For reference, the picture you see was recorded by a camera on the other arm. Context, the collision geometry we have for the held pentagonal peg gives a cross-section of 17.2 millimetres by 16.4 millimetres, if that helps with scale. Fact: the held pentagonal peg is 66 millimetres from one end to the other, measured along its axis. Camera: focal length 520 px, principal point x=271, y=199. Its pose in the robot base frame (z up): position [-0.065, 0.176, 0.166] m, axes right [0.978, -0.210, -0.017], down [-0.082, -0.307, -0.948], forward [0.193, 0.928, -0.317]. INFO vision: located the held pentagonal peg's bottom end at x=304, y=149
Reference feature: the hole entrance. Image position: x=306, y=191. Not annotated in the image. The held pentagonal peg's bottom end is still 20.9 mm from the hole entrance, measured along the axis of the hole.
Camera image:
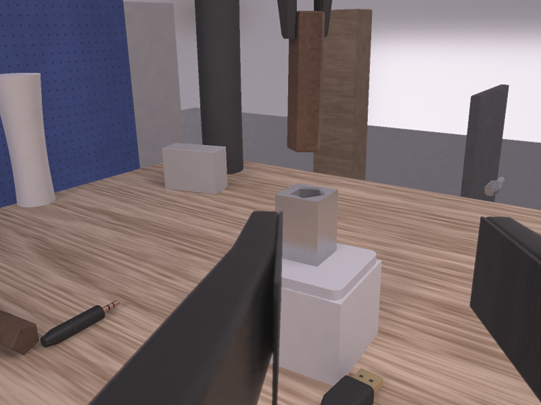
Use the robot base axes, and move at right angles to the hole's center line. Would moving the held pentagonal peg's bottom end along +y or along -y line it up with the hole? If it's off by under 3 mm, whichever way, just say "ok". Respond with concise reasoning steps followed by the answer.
Move right ≈ 1.3 mm, along [0.96, -0.27, 0.00]
Move to the far side ≈ -5.4 mm, along [0.27, 0.96, 0.00]
y: 1.3 × -0.27 + -5.4 × 0.96 = -5.5 mm
Final answer: -y
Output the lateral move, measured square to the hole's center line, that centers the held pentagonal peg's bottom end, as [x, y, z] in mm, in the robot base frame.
[-0.2, -5.6, 0.0]
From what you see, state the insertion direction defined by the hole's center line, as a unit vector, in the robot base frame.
[0.00, 0.00, -1.00]
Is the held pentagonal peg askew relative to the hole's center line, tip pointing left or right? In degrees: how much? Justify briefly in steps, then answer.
Tip at x=304, y=149
50 mm back along its center line: x=307, y=46
If it were straight, that would be at x=304, y=47
The difference has a component of 2.4 px right
At about 2.1 px/mm, that's 2.4 / 2.1 = 1.1 mm
Its tail end leans asin(1.1 / 50) = 1° that way, so its tip points left
Final answer: Left, 1°
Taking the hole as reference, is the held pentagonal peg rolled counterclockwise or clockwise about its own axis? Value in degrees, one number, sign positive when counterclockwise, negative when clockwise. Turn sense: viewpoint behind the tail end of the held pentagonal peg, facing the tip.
-17
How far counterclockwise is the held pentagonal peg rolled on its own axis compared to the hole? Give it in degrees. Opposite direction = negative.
-17
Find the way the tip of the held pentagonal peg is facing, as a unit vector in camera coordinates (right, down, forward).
[-0.01, 0.96, 0.29]
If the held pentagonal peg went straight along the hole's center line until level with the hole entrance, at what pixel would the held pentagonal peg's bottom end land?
x=304, y=188
